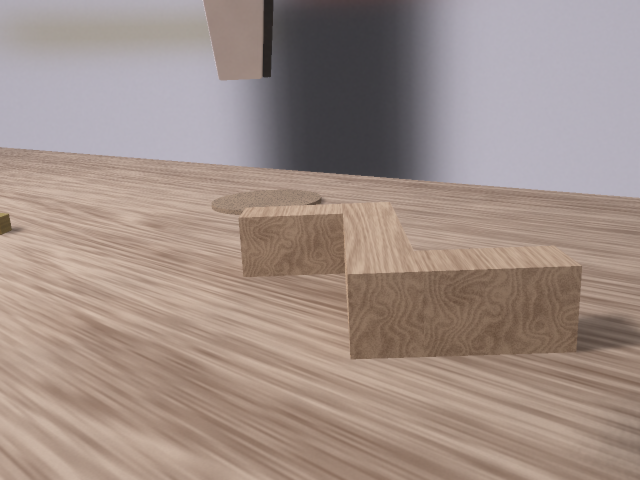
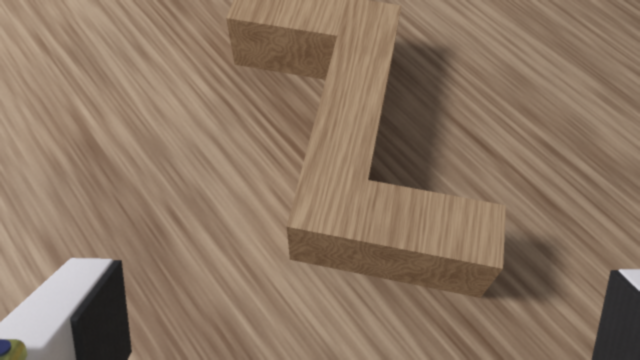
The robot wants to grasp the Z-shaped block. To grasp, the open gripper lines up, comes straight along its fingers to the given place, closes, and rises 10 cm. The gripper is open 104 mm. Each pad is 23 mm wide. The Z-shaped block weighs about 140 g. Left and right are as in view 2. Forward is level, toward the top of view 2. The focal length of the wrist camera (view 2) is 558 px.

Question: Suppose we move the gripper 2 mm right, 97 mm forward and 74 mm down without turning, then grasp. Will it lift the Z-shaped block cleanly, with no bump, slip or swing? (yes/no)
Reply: yes
